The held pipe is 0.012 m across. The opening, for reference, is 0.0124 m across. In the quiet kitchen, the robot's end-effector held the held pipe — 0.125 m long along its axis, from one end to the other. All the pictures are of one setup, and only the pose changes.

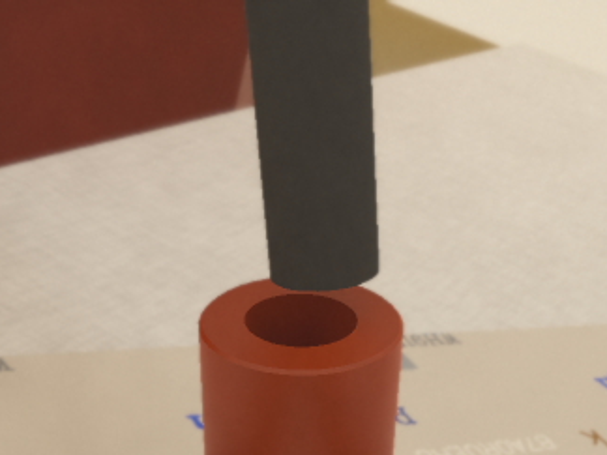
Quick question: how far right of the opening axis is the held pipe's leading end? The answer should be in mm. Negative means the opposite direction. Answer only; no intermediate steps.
2
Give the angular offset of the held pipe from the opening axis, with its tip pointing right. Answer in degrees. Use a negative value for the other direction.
5
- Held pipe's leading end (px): [324, 272]
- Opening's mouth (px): [300, 319]
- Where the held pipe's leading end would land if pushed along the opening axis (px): [323, 310]

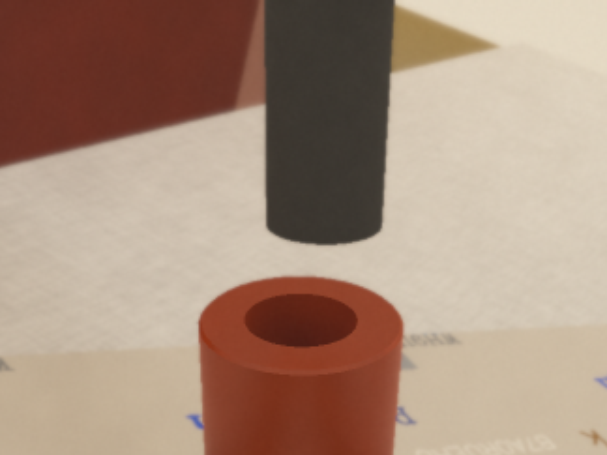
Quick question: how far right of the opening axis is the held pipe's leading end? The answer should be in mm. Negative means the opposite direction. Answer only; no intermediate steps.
2
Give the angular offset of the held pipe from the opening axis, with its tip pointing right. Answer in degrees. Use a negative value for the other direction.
0
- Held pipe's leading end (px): [324, 224]
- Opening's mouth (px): [300, 319]
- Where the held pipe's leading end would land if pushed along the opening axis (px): [320, 323]

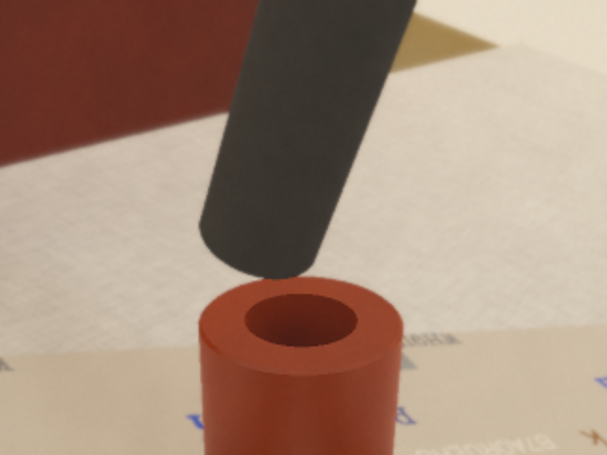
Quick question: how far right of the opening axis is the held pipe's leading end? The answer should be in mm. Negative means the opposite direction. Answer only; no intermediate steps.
-4
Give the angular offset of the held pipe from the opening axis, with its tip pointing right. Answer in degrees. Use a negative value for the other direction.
-16
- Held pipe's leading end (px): [258, 237]
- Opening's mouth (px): [300, 319]
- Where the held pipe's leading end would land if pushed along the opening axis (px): [259, 348]

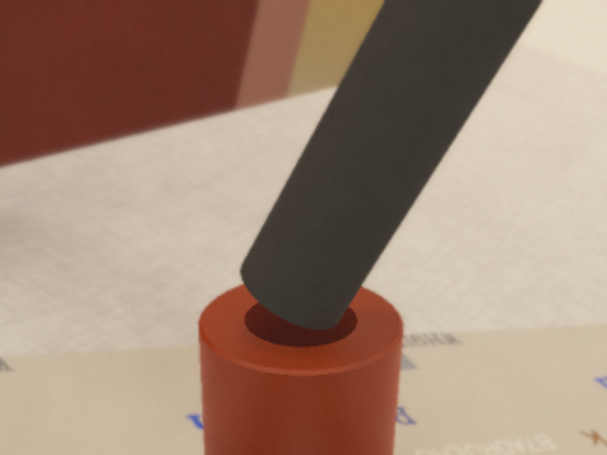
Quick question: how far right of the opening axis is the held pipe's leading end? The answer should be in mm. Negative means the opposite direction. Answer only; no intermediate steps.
-1
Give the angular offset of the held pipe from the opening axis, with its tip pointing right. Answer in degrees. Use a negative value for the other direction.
-27
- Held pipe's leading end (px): [290, 292]
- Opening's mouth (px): [300, 319]
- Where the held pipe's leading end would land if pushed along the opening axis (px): [290, 326]

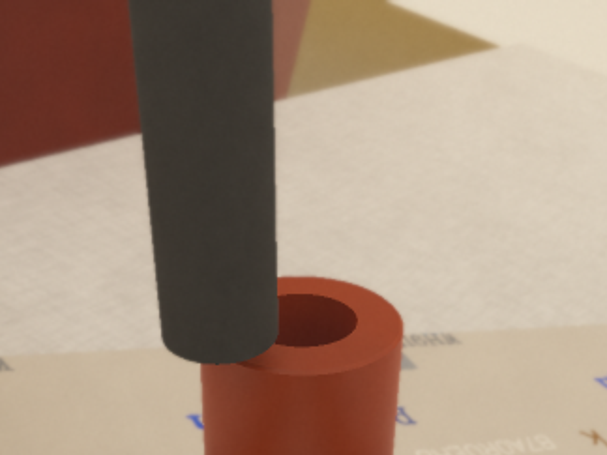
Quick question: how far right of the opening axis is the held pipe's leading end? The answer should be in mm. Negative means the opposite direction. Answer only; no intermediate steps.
-9
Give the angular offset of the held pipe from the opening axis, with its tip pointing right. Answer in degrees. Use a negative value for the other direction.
1
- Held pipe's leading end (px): [219, 332]
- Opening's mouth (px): [300, 319]
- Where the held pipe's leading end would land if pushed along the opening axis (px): [220, 352]

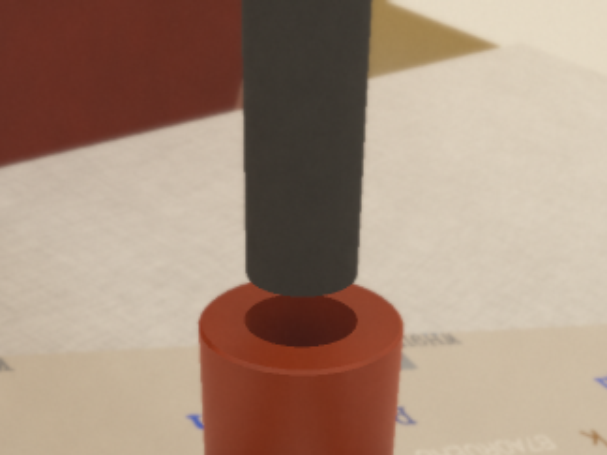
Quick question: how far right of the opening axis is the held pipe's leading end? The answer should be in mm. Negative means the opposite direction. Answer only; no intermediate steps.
0
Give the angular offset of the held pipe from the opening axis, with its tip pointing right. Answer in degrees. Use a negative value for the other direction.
0
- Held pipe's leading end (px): [301, 271]
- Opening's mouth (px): [300, 319]
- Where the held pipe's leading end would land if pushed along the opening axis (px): [300, 319]

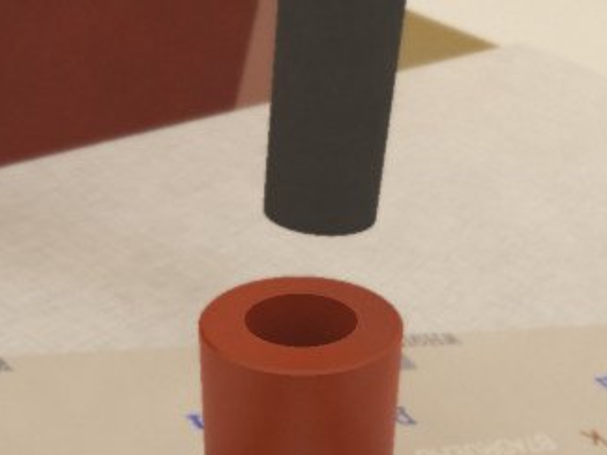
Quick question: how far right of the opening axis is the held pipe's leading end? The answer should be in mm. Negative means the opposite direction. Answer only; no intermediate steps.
2
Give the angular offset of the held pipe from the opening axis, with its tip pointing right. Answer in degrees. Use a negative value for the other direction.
-4
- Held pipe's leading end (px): [319, 213]
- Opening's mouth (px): [300, 319]
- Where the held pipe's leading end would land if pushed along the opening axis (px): [316, 310]
